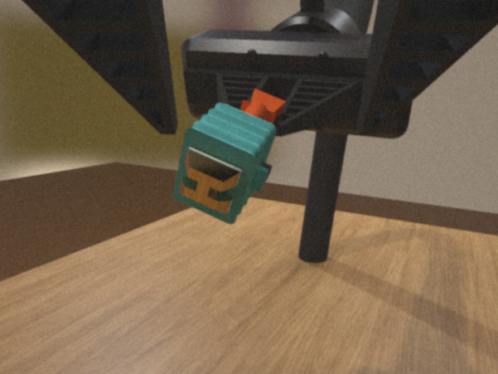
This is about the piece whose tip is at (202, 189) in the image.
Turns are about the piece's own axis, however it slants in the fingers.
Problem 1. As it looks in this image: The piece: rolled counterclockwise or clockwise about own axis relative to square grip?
Clockwise
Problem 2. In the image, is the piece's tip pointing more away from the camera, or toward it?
Toward
